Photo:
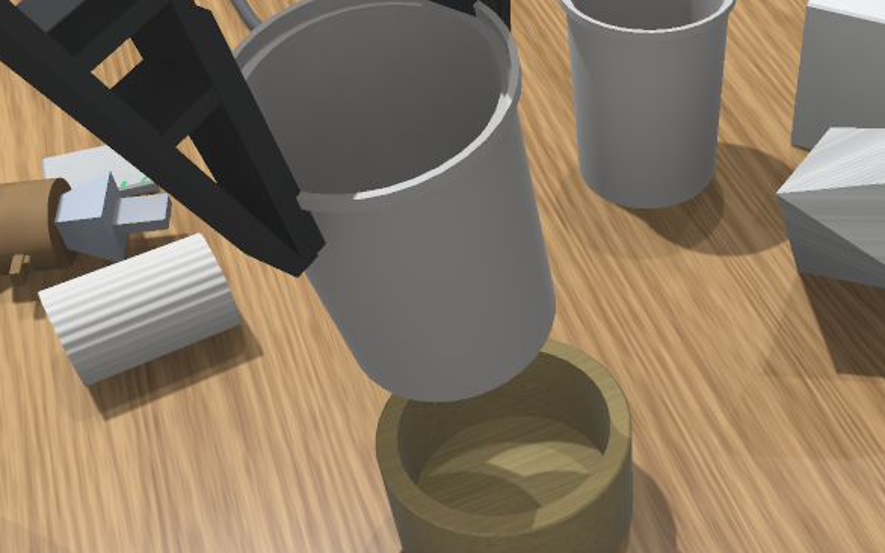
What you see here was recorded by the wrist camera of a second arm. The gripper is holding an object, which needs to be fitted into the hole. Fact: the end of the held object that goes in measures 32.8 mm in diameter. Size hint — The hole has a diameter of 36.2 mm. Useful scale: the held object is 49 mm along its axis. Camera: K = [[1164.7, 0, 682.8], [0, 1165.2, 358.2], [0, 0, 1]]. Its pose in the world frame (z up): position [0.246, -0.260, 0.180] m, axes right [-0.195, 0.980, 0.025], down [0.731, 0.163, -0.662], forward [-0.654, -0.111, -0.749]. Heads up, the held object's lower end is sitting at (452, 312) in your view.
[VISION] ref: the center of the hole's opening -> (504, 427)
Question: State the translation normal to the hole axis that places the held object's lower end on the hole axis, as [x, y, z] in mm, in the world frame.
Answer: [2.6, 7.1, 0.0]
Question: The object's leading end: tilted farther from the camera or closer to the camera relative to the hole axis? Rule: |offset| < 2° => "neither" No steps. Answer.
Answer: farther
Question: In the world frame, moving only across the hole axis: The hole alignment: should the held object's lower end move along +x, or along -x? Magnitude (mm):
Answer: 2.6 mm +x
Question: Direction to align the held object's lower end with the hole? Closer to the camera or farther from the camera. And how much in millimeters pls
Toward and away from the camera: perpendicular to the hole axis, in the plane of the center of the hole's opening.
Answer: 5.3 mm closer
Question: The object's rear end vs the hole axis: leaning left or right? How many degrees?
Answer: 6.4° left
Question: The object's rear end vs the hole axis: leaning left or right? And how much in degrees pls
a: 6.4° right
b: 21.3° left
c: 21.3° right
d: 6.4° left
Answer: d
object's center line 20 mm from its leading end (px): (421, 231)
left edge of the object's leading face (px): (348, 335)
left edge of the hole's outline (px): (397, 445)
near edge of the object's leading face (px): (466, 398)
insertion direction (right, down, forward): [-0.03, 0.66, 0.75]
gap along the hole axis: 23.9 mm
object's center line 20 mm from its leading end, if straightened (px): (435, 217)
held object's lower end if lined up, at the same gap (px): (490, 331)
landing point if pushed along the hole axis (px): (469, 408)
